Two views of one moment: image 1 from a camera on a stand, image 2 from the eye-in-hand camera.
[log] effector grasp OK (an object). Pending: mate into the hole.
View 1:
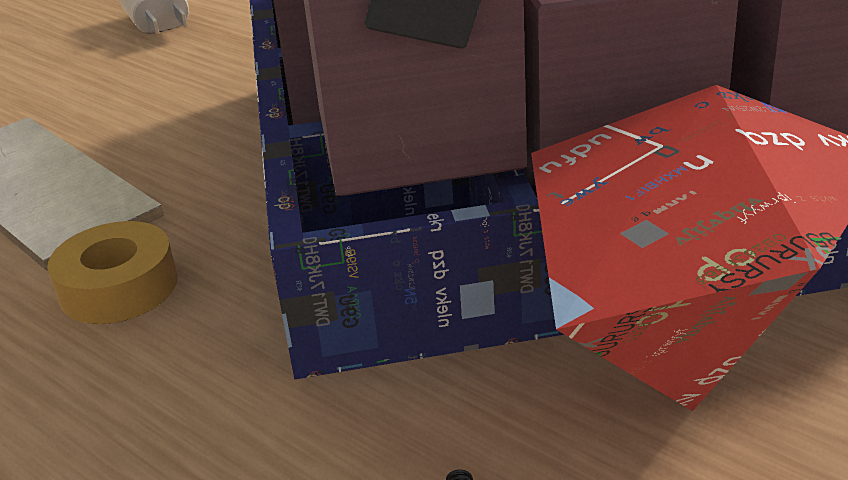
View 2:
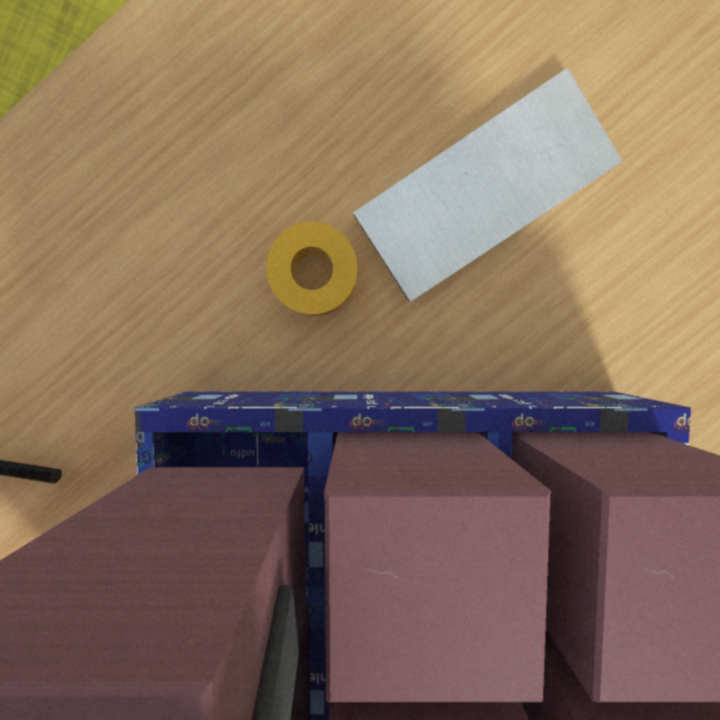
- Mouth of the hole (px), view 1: (390, 167)
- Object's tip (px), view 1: (417, 140)
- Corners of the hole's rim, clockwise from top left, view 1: (289, 138), (464, 113), (505, 201), (302, 232)
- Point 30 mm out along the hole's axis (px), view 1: (379, 60)
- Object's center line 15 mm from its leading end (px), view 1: (412, 87)
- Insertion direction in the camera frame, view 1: [0.07, 0.83, 0.56]
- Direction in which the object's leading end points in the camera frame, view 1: [0.07, 0.83, 0.56]
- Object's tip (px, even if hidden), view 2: (229, 540)
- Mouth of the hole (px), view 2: (231, 507)
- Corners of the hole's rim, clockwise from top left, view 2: (152, 432), (307, 432), (309, 581), (158, 581)
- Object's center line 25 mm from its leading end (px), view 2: (198, 589)
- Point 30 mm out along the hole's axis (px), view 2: (195, 556)
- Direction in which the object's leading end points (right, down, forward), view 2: [0.00, -0.08, 1.00]
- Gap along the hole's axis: 6 mm
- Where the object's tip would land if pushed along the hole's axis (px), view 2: (235, 531)
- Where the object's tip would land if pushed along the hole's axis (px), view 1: (418, 161)
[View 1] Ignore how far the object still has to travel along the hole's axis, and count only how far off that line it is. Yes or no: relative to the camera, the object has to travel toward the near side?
Yes
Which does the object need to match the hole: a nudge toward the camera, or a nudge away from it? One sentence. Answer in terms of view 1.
It needs a nudge toward the camera.
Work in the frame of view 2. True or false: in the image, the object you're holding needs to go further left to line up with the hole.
True
